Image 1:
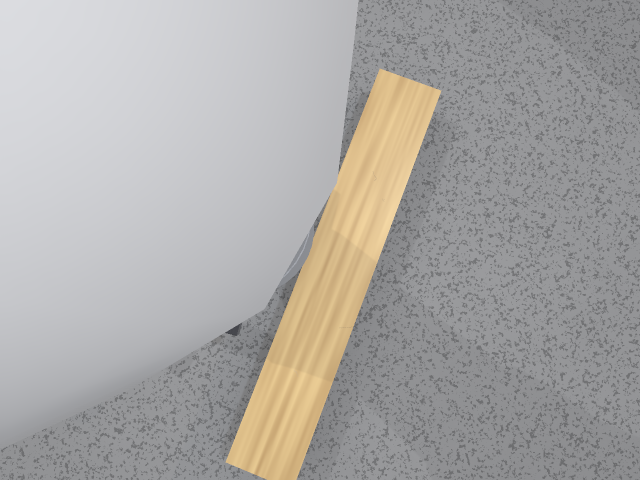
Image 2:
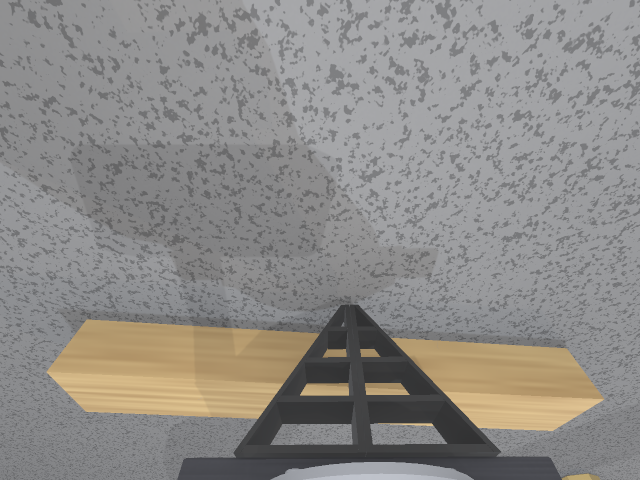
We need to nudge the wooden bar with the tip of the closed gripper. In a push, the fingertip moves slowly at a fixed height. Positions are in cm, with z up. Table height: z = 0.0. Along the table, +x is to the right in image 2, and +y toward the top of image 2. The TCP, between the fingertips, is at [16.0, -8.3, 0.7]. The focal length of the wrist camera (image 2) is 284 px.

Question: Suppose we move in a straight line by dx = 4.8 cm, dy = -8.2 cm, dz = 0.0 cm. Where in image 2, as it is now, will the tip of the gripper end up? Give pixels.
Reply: [422, 400]

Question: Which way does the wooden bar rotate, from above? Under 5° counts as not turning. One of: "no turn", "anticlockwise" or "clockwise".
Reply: clockwise
